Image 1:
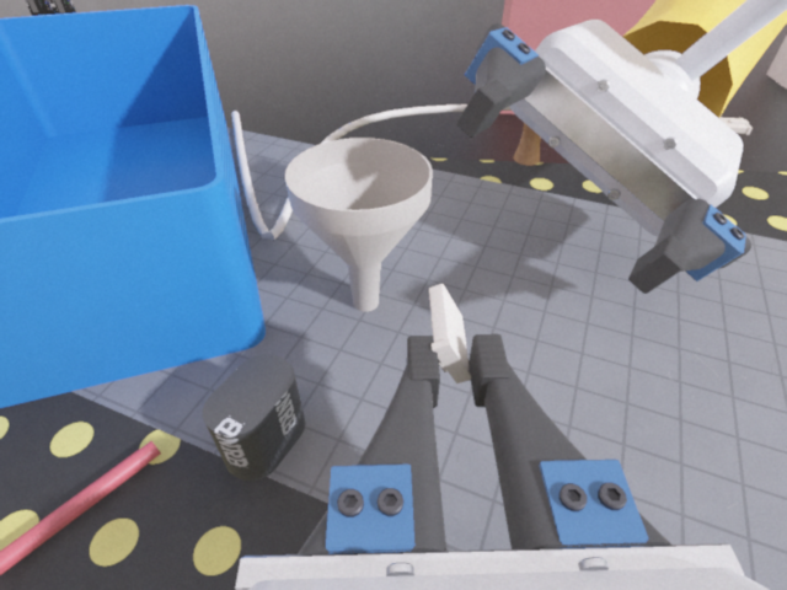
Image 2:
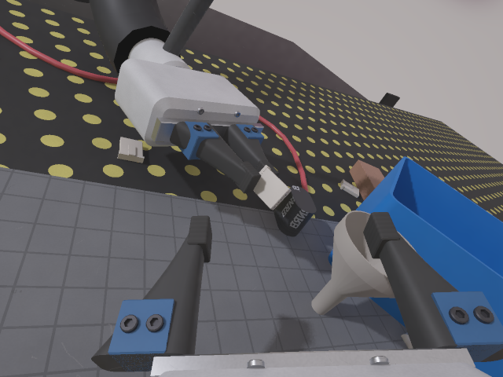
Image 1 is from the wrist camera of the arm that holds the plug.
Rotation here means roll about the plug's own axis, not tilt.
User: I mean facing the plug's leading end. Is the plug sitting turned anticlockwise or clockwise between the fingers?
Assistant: Clockwise

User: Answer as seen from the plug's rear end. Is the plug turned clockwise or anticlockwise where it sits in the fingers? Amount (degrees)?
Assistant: Anticlockwise, 26 deg

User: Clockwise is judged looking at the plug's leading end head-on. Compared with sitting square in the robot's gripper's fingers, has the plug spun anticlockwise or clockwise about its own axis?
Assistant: Clockwise

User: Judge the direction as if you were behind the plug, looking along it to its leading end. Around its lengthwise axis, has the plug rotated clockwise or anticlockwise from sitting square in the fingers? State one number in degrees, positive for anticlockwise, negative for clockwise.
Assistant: 26

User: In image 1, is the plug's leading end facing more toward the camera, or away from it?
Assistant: Away
